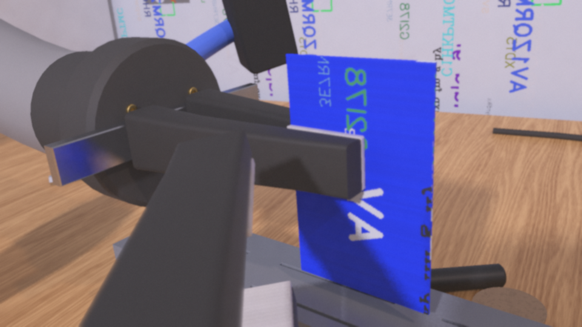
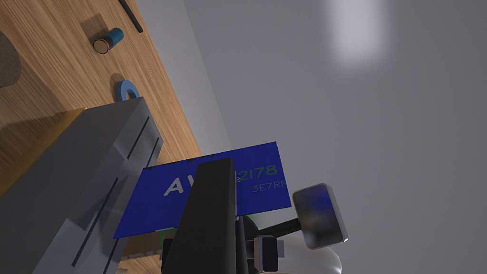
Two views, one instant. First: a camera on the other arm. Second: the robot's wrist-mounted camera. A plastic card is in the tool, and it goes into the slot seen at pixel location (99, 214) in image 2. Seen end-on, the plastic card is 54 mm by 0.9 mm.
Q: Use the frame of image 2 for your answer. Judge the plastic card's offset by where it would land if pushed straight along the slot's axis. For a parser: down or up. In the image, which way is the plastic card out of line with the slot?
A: up
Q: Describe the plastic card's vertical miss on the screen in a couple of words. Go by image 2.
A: Too far up
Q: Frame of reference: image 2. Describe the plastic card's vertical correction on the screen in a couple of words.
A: Move it down
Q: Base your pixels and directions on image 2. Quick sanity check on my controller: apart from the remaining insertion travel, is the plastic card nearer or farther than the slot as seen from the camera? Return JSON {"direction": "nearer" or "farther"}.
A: {"direction": "farther"}
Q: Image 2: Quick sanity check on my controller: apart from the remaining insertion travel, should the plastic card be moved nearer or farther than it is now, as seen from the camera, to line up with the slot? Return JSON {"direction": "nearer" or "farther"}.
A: {"direction": "nearer"}
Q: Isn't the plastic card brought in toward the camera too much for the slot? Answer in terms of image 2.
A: No
